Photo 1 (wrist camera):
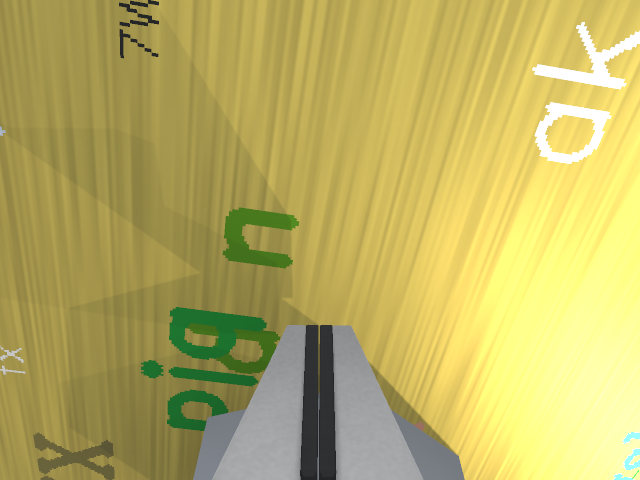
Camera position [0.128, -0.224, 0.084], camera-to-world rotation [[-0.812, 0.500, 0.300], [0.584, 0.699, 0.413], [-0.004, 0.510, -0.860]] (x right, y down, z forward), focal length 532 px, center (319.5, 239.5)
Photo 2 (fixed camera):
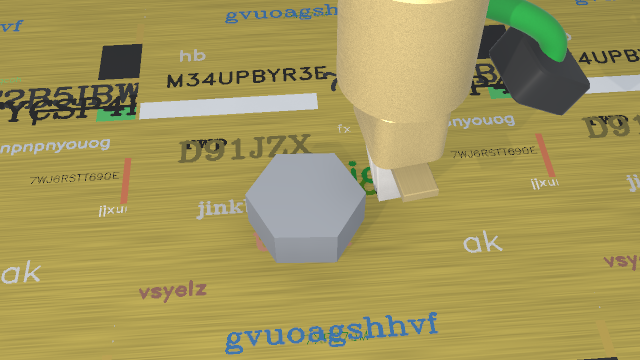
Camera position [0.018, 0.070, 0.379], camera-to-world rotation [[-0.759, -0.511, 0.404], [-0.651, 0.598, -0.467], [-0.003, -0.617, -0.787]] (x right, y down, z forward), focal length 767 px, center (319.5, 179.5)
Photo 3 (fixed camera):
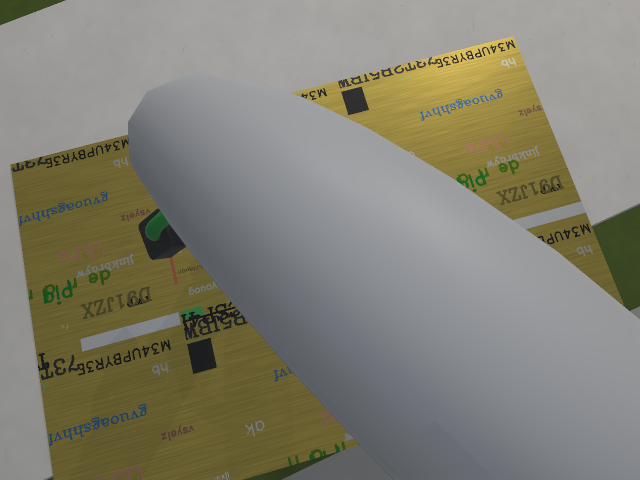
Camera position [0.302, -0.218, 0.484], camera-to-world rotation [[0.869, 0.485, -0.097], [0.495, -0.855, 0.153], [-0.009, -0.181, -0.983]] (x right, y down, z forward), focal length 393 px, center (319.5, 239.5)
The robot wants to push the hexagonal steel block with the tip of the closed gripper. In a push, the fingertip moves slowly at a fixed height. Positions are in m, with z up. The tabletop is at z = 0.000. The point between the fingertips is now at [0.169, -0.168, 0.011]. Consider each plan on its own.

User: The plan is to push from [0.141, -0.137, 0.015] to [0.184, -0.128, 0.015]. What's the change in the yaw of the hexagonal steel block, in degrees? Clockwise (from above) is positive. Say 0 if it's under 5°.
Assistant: 0

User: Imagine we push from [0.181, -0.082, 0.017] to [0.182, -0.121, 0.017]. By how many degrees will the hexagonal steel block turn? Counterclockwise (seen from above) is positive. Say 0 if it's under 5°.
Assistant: 19

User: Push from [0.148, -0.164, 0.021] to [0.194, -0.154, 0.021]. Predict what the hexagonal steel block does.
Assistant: It slides, and turns counterclockwise by about 20° (seen from above).
